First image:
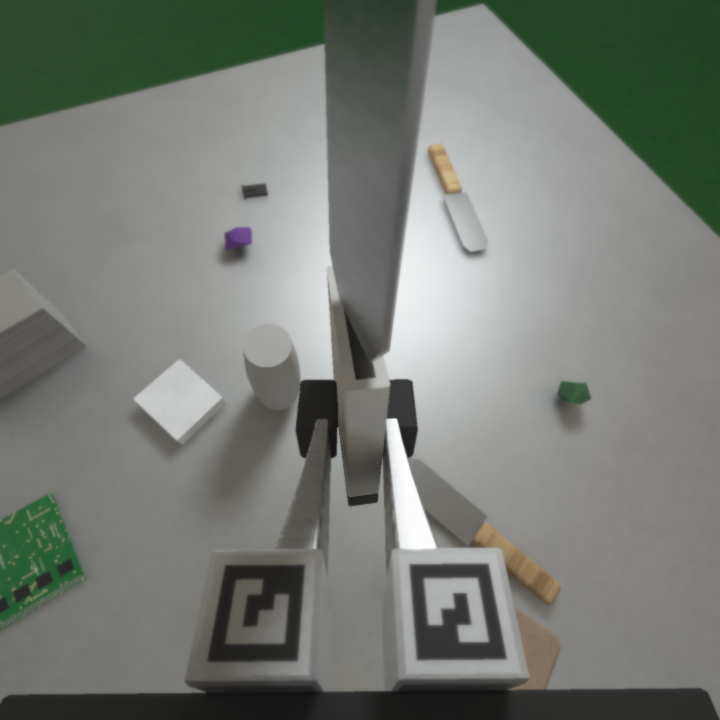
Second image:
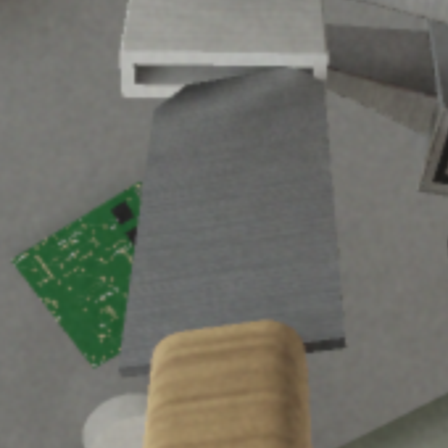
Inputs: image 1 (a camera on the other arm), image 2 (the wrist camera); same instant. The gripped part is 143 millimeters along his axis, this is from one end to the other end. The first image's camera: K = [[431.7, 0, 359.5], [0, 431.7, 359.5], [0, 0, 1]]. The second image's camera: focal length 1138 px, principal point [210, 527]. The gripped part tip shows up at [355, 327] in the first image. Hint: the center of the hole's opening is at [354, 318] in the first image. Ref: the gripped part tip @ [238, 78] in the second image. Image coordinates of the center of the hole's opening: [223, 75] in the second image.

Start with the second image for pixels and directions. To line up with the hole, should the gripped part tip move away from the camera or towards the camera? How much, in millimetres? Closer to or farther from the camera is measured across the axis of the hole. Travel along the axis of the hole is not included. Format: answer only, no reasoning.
0 mm
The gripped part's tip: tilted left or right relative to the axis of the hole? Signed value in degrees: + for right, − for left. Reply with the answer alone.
0
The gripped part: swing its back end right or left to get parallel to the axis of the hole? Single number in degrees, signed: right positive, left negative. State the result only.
0
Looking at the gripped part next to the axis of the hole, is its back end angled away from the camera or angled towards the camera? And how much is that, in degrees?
Towards, 2 deg
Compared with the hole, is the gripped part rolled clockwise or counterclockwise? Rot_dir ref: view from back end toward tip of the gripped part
Counterclockwise
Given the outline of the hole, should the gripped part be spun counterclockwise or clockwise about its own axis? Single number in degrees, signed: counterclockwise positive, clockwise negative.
-11
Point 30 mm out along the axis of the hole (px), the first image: [354, 168]
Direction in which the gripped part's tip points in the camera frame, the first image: [-0.03, 0.64, 0.76]
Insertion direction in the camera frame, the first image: [-0.01, 0.64, 0.77]
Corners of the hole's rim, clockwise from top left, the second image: [133, 63], [313, 66], [312, 87], [134, 84]
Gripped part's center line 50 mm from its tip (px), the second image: [234, 245]
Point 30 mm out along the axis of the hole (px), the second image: [219, 173]
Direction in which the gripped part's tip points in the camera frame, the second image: [0.03, -0.73, 0.69]
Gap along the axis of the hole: 0 mm
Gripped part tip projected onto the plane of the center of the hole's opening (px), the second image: [239, 77]
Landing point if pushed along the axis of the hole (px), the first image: [355, 328]
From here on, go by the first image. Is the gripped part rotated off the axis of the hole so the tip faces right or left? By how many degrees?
Left, 1 deg
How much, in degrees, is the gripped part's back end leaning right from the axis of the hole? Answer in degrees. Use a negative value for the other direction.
1
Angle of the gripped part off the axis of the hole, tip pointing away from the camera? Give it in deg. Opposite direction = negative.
0
